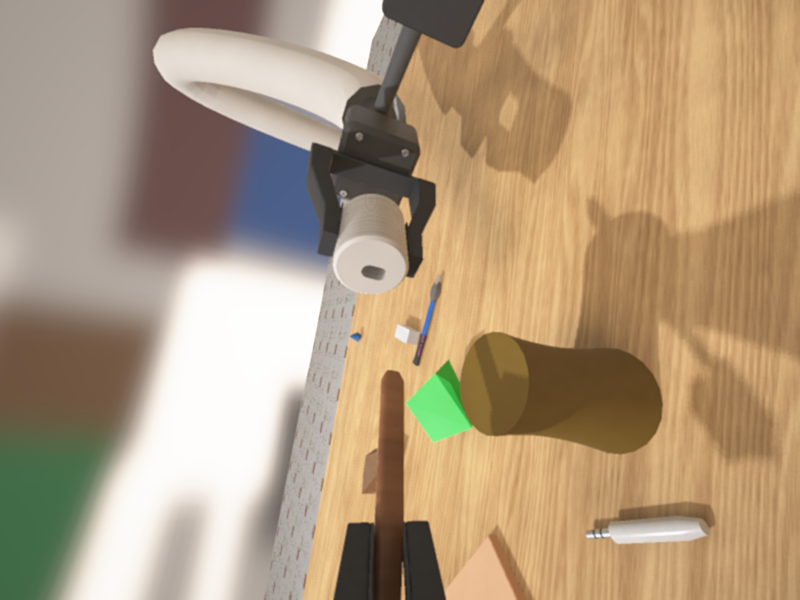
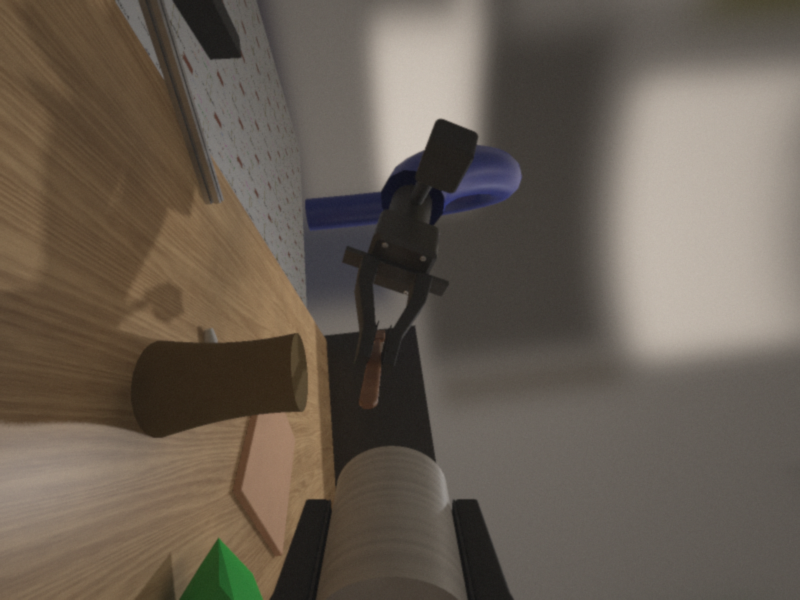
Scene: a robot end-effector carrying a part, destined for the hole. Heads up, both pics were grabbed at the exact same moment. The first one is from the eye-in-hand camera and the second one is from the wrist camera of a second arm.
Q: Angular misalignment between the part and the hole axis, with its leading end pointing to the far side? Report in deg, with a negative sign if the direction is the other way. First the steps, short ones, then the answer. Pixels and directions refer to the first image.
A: Leading end at [392, 372]
50 mm back along its center line: [389, 508]
If it were straight, that would be at [397, 504]
The difference has a component of 5.3 px to the far side
At about 0.91 px/mm, that's 5.3 / 0.91 = 5.8 mm
Its rear end leans asin(5.8 / 50) = 7° that way, so its leading end points to the near side
Answer: -7
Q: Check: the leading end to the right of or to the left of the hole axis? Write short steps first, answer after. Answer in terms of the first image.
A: Leading end at [392, 372], hole at [374, 272]
Gap along the axis ≈ 56.5 mm
Pushed straight in, it lands at [389, 282]
Its miss has a component of 15.7 px right
Scale that way ≈ 1.89 px/mm
Offset = 15.7 / 1.89 = 8.3 mm
Answer: Right
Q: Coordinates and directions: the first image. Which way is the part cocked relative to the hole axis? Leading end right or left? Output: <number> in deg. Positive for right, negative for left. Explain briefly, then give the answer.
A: Leading end at [392, 372]
50 mm back along its center line: [389, 508]
If it were straight, that would be at [397, 504]
The difference has a component of 7.4 px left
At about 3.07 px/mm, that's 7.4 / 3.07 = 2.4 mm
Its rear end leans asin(2.4 / 50) = 3° that way, so its leading end points right
Answer: 3
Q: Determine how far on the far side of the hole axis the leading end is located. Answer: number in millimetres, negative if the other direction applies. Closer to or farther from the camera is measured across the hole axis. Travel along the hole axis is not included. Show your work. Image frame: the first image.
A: The first image: leading end at [392, 372], hole at [374, 272]
The second image: leading end at [367, 406], hole at [385, 491]
Let g be the gap along the axis, d the offset away from the first image's camera, and s the offset to the right in the first image
s ≈ 8.3 mm
In the first image it looks 41.5 mm out along the axis: 0.64 g + 0.77 d - 0.03 s = 41.5
In the second image it looks 38.7 mm out along the axis: 0.74 g - 0.65 d + 0.21 s = 38.7
Solving: g = 56.4 mm, d = 7.3 mm
Answer: 7.3
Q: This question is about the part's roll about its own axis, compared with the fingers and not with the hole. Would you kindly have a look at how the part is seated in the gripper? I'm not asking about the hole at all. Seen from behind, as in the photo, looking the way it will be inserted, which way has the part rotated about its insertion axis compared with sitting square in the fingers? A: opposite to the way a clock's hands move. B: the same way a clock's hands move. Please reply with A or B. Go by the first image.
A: B
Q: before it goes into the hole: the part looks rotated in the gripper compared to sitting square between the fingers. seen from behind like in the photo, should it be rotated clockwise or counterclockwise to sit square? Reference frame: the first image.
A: counterclockwise
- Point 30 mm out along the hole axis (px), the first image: [373, 314]
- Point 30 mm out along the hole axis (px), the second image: [386, 434]
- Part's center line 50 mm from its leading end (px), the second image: [373, 368]
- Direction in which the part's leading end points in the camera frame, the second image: [-0.01, 0.20, -0.98]
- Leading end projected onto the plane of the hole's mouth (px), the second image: [357, 499]
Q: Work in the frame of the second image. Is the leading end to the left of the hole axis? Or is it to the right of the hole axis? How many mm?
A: Left, 9.9 mm
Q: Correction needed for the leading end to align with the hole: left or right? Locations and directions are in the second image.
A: Right
